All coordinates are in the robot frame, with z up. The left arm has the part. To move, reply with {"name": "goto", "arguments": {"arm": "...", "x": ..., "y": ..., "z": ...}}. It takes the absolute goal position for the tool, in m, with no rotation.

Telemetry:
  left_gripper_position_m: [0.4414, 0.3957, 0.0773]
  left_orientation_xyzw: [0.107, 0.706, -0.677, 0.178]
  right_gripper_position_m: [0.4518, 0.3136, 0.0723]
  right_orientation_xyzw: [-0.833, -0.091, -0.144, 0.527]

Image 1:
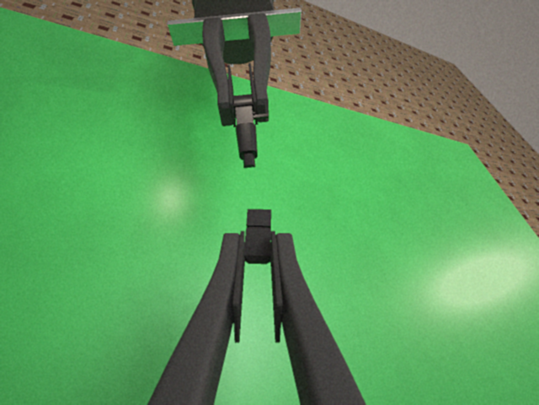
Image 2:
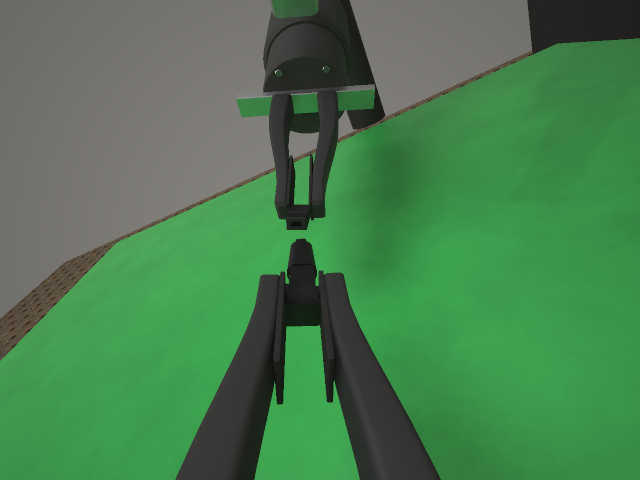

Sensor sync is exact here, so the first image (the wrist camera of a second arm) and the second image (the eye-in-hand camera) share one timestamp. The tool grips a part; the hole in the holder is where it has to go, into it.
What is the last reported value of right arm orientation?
[-0.833, -0.091, -0.144, 0.527]

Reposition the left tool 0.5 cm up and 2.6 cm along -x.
{"name": "goto", "arguments": {"arm": "left", "x": 0.4154, "y": 0.3957, "z": 0.0823}}
